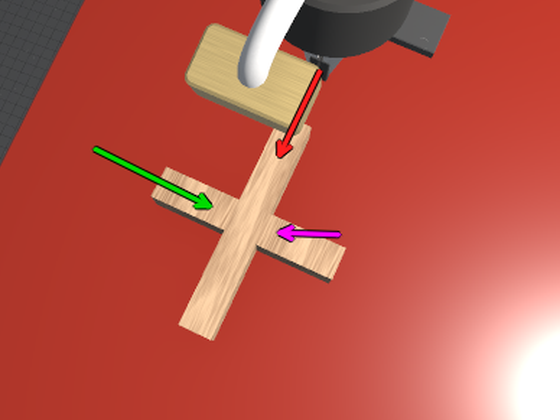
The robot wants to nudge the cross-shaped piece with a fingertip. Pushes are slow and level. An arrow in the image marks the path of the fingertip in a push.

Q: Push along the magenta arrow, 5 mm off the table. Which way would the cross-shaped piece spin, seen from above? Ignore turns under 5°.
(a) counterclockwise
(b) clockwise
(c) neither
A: b
